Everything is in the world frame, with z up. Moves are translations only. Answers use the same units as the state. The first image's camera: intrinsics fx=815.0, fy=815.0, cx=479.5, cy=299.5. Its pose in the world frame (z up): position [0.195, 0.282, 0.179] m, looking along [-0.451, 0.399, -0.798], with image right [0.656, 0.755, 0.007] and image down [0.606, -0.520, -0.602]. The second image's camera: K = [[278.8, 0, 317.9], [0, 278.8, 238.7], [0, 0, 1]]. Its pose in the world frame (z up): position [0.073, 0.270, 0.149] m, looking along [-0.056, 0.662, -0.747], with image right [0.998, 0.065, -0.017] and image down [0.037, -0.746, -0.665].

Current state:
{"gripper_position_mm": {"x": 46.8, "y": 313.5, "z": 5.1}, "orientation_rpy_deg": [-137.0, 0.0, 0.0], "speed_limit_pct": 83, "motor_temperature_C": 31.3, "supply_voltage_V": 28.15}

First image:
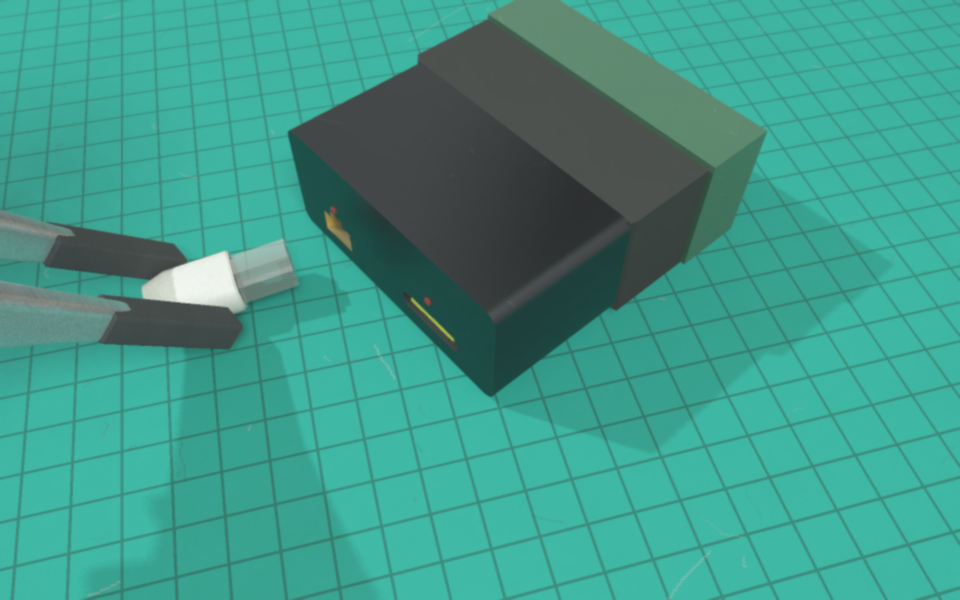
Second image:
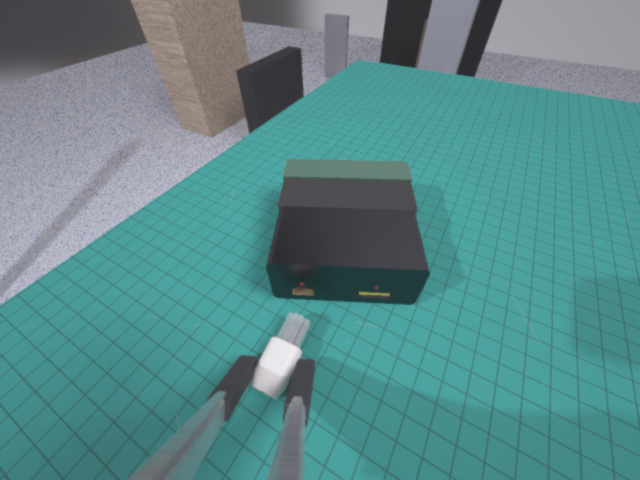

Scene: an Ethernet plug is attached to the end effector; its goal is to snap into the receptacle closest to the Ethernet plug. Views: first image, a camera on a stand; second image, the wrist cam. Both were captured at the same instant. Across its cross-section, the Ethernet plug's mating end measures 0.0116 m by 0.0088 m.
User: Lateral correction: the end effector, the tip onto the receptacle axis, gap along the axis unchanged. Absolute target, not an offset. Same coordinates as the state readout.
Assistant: {"x": 46.8, "y": 313.5, "z": 6.2}
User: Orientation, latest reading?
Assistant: [-137.0, 0.0, 0.0]
